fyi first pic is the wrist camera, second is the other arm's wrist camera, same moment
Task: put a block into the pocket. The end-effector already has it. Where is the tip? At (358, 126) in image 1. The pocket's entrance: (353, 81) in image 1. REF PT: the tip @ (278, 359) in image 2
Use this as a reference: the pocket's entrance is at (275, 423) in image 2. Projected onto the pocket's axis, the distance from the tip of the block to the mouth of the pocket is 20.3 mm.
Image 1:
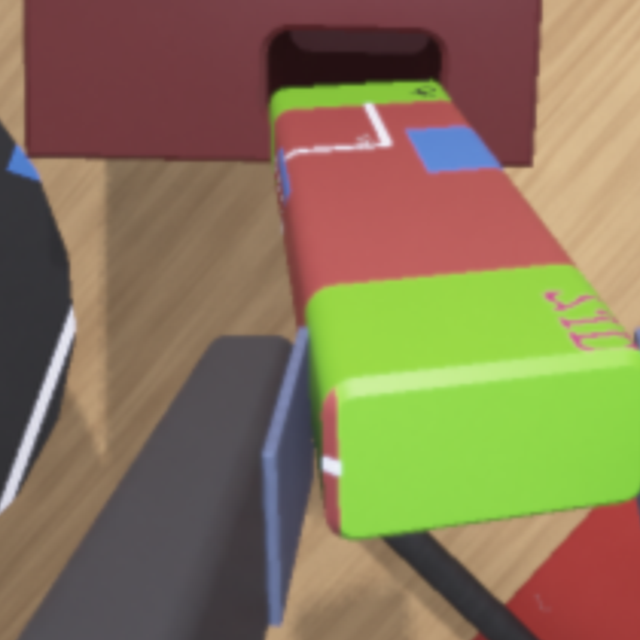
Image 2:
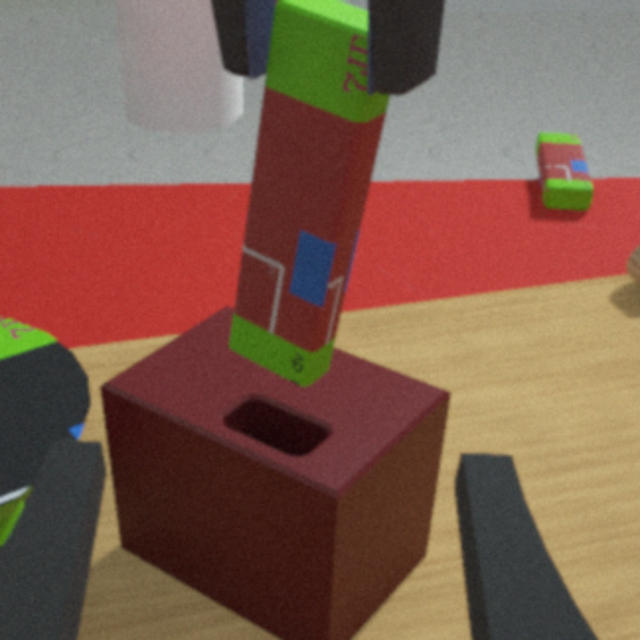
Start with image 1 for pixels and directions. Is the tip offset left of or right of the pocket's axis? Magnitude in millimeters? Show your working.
Tip at (358, 126), pocket at (353, 81)
Gap along the axis ≈ 20.3 mm
Pushed straight in, it lands at (361, 84)
Its miss has a component of 7.7 px right
Scale that way ≈ 6.53 px/mm
Offset = 7.7 / 6.53 = 1.2 mm
Answer: Right, 1.2 mm
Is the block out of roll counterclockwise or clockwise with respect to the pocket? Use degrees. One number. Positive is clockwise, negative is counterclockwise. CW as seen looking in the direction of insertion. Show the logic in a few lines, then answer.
Across its tip, its midline runs from (277, 131) to (436, 121)
Matched to the pocket, that would run from (277, 127) to (436, 124)
So it's rolled about 3° counterclockwise
Answer: -3
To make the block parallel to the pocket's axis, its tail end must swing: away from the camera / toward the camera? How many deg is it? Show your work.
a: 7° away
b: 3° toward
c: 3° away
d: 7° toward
Tip at (358, 126)
50 mm back along its center line: (420, 272)
If it were straight, that would be at (344, 292)
The difference has a component of 21.7 px toward the camera
At about 9.92 px/mm, that's 21.7 / 9.92 = 2.2 mm
Its tail end leans asin(2.2 / 50) = 3° that way, so its tip points away from the camera
Answer: c
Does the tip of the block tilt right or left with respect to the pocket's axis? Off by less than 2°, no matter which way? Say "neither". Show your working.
Tip at (358, 126)
50 mm back along its center line: (420, 272)
If it were straight, that would be at (344, 292)
The difference has a component of 73.4 px right
At about 10.56 px/mm, that's 73.4 / 10.56 = 7.0 mm
Its tail end leans asin(7.0 / 50) = 8° that way, so its tip points left
Answer: Left
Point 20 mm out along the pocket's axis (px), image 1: (349, 121)
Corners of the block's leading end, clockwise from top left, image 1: (275, 94), (436, 85), (437, 156), (278, 168)
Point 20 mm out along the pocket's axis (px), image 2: (275, 358)
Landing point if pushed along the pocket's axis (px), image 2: (277, 426)
